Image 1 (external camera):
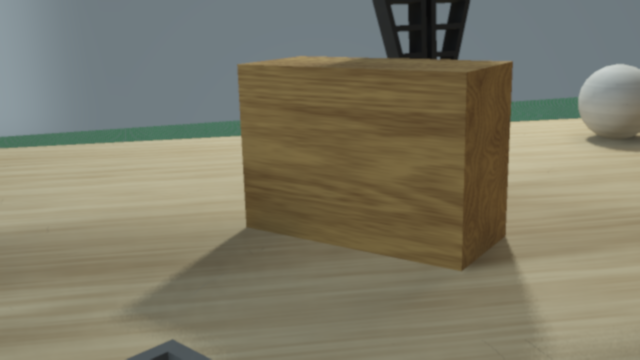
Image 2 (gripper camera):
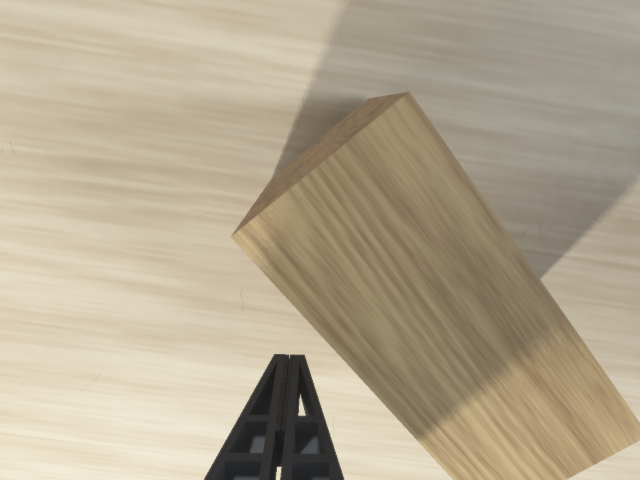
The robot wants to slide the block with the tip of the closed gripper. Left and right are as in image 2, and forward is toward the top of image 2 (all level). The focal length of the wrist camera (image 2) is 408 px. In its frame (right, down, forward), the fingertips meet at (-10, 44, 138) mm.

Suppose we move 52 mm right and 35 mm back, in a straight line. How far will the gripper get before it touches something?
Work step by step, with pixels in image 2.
Path of the gripper's tip: (289, 370) to (433, 452)
Height above the table: 28 mm to 28 mm
Nothing is in the way.
Answer: All the way
